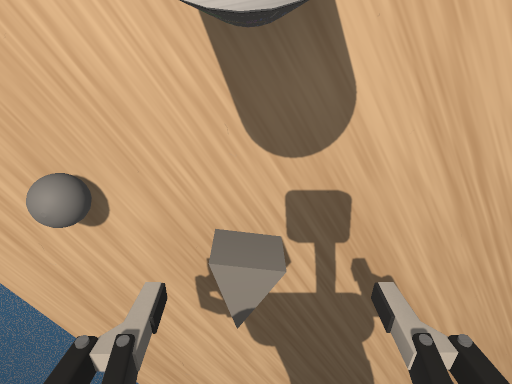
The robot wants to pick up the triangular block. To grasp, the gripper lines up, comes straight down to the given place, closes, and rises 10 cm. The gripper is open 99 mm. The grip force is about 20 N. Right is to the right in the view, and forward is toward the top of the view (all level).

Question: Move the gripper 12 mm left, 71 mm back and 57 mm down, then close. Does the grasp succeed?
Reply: Yes.

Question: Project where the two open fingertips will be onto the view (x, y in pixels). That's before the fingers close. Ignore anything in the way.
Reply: (182, 302) and (312, 302)

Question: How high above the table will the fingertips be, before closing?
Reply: 18 mm

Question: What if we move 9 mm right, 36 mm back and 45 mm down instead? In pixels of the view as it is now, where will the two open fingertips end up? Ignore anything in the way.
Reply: (204, 279) and (352, 279)

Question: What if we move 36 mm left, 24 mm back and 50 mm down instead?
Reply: (136, 260) and (285, 260)

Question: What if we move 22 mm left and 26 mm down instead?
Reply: (139, 254) and (316, 254)

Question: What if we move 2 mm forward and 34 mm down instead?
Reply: (181, 243) and (351, 243)

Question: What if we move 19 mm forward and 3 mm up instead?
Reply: (158, 264) and (382, 264)

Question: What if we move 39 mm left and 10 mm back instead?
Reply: (89, 305) and (290, 305)

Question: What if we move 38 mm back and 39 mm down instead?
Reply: (189, 287) and (340, 287)
